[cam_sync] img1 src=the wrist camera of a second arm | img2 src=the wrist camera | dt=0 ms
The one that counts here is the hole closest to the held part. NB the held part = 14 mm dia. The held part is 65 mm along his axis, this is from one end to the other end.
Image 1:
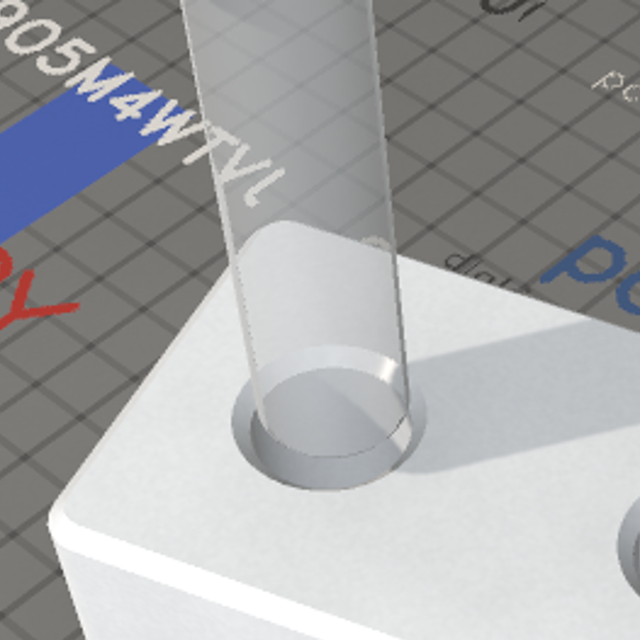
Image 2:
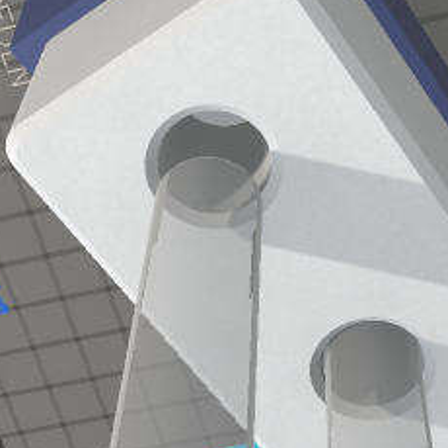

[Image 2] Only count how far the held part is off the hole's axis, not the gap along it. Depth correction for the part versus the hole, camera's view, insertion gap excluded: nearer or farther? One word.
nearer

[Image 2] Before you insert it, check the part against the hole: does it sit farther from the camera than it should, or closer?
Farther
